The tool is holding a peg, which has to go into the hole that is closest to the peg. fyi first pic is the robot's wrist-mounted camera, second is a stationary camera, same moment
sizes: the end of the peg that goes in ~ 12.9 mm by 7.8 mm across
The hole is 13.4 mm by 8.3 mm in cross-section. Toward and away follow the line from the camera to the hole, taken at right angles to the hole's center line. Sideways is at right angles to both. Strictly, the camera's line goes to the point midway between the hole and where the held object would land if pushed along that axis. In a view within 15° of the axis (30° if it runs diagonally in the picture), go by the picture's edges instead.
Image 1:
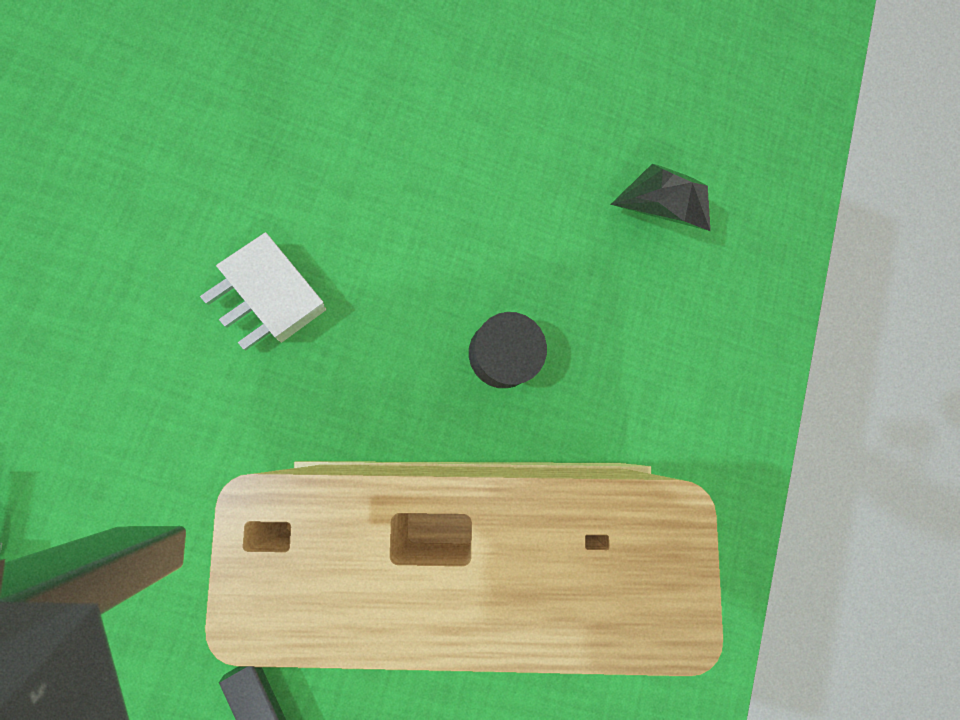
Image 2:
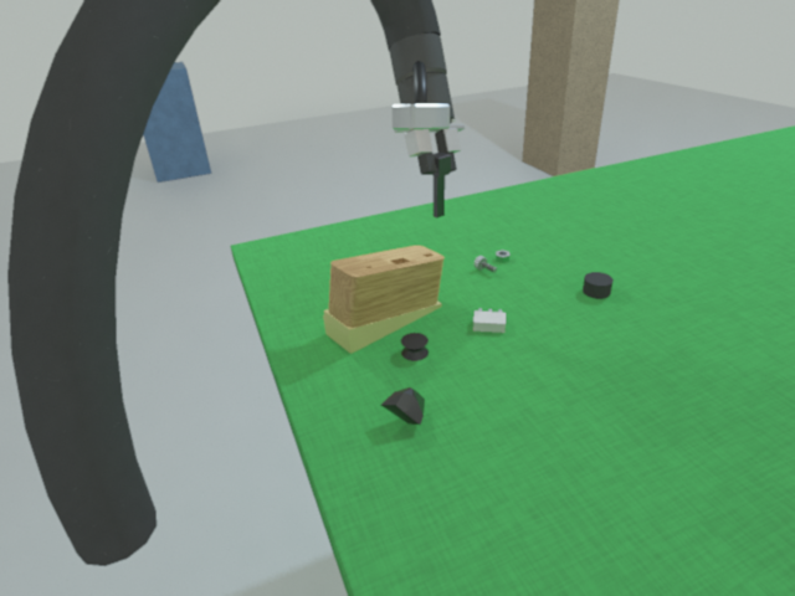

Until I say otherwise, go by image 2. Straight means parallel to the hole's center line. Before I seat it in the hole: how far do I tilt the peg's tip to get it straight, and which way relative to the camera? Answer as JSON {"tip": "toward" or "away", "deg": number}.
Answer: {"tip": "toward", "deg": 7}

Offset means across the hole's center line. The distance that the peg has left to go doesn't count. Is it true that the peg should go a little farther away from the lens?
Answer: Yes

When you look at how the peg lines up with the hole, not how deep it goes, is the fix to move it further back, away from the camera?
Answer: Yes

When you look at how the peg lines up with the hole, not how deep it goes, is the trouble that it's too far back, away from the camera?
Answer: No

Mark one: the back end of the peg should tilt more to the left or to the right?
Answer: right

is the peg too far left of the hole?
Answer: no

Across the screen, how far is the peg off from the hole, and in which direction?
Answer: 5.6 mm to the right

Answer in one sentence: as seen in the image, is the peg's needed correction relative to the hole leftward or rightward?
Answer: Its needed correction is leftward.
